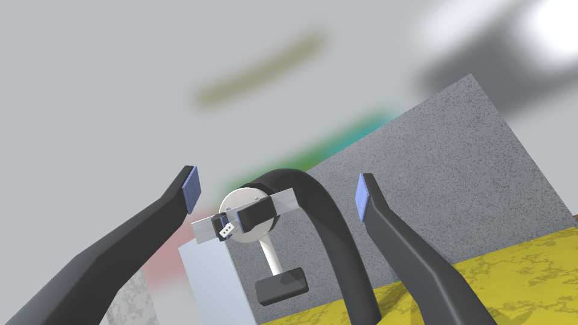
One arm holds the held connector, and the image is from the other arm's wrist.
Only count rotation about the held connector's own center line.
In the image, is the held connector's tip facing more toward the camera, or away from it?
Toward

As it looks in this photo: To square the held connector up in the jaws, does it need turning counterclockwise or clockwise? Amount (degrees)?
Clockwise, 26°

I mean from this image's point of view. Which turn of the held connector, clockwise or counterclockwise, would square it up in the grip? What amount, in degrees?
Clockwise, 26°

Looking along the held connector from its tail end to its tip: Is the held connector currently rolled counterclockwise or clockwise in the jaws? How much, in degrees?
Clockwise, 26°
